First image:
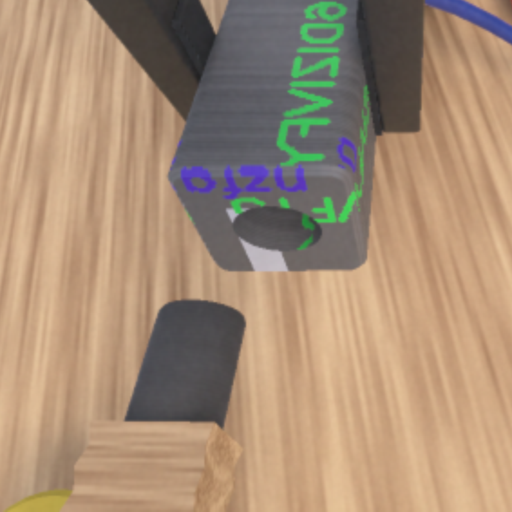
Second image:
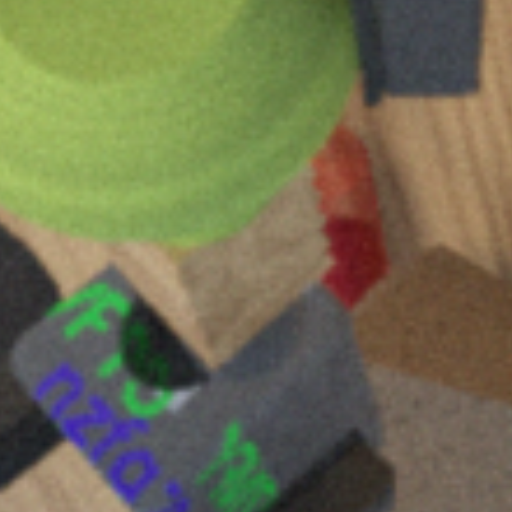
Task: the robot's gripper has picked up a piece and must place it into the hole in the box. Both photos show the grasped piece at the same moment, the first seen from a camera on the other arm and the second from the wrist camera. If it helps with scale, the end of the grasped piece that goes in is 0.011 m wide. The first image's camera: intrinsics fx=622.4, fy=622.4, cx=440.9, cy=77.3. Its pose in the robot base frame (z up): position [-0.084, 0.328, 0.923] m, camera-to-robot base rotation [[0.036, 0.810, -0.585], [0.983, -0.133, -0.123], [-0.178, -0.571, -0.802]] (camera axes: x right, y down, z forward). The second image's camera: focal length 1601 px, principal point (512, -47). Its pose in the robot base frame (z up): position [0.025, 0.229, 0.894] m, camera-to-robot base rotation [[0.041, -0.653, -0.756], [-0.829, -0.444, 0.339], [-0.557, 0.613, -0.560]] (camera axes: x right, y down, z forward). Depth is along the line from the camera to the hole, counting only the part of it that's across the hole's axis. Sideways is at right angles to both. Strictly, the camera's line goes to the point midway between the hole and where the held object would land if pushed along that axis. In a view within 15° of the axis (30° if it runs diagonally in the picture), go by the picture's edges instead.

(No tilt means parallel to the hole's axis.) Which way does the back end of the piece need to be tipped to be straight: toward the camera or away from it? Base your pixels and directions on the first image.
The back end needs to be tipped toward the camera.
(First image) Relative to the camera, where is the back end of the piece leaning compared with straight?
Away from the camera
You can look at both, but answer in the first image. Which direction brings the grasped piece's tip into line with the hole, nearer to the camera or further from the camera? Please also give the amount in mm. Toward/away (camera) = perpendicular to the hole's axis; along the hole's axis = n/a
nearer, 6.0 mm
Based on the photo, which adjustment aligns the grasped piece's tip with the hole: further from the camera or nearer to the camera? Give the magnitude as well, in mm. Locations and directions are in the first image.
nearer, 6.0 mm
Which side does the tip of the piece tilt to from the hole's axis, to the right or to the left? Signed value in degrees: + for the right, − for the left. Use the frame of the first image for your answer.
+1
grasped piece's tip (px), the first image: (203, 315)
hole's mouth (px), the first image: (277, 229)
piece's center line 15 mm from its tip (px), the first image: (168, 447)
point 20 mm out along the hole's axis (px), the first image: (248, 385)
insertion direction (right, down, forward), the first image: [-0.01, -0.73, 0.69]
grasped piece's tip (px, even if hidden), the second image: (245, 325)
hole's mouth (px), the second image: (179, 331)
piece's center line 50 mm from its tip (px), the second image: (144, 31)
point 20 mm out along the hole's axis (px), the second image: (132, 246)
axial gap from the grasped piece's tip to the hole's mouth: 10.3 mm
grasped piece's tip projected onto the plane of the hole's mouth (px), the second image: (263, 365)
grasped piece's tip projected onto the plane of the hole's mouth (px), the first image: (221, 243)
